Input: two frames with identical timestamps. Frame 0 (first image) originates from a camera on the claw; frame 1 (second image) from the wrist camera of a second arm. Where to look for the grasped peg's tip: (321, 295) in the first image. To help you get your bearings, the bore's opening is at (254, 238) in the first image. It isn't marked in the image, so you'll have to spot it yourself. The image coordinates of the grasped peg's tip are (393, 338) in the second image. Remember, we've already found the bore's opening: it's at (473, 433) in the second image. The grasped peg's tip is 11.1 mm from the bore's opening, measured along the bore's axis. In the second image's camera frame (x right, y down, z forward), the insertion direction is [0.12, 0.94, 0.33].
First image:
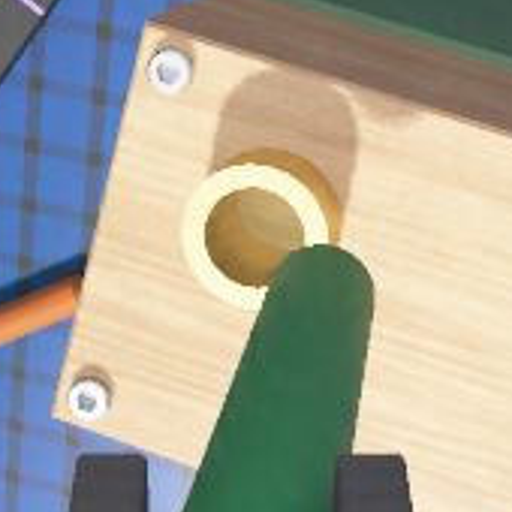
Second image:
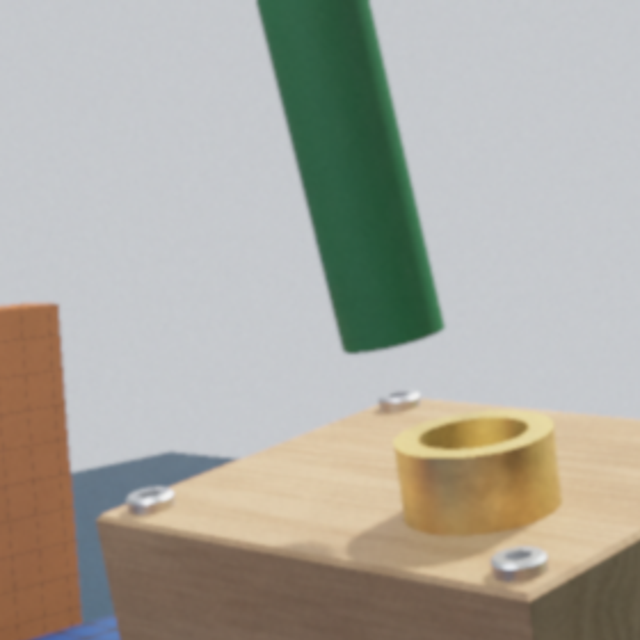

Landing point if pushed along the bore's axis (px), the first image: (338, 269)
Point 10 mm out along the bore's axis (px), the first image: (235, 259)
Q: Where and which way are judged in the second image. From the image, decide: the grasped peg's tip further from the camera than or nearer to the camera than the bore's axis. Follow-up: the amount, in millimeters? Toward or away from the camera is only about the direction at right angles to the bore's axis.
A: 8.4 mm further
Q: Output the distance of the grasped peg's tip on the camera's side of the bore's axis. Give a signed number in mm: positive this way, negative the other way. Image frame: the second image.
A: -8.4
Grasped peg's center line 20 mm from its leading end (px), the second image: (356, 180)
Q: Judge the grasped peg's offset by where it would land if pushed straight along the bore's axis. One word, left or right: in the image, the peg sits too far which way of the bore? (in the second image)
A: left
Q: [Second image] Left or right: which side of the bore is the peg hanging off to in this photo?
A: left
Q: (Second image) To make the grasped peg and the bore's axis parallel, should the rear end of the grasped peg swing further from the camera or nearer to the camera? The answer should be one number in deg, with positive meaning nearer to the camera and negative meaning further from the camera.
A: 3
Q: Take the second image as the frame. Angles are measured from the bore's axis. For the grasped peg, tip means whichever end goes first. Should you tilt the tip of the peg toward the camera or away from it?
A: away
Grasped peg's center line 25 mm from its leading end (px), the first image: (302, 367)
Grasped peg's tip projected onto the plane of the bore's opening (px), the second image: (405, 424)
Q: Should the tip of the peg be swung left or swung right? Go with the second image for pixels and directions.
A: It should be swung left.
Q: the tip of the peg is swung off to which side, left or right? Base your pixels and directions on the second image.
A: right
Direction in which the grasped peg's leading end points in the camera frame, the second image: [0.22, 0.93, 0.28]
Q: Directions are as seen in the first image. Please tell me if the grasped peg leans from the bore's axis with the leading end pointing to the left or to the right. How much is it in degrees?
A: 6 deg left
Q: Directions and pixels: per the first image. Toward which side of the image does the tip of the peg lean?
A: Left
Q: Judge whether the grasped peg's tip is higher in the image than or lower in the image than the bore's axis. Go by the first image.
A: Lower
